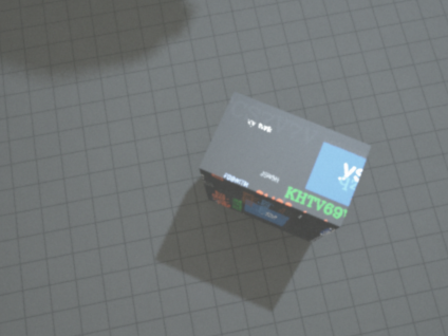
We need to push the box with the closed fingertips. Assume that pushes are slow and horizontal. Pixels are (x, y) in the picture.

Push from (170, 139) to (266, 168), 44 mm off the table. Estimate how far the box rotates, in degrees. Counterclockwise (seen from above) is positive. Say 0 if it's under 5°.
0

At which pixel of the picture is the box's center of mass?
(277, 176)

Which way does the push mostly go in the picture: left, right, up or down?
right
